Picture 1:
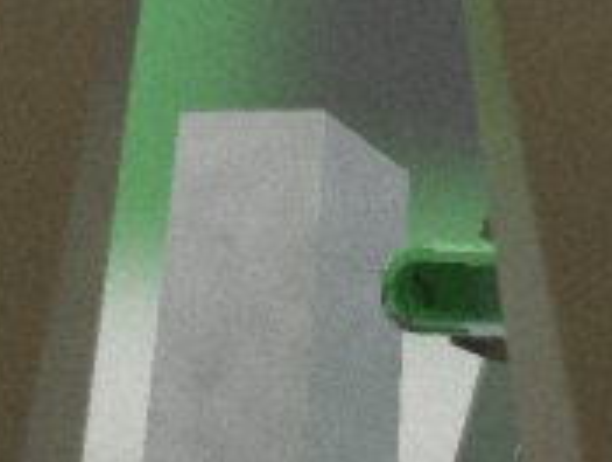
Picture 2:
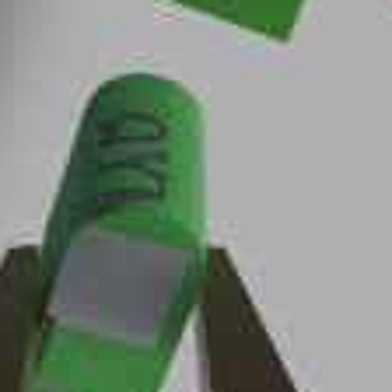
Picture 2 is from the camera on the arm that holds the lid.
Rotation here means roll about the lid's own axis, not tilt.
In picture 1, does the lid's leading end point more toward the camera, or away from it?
Toward
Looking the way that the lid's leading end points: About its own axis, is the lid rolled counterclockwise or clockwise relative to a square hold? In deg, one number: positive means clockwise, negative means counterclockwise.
16
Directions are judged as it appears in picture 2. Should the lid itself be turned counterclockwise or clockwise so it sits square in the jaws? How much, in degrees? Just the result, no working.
Counterclockwise, 16°
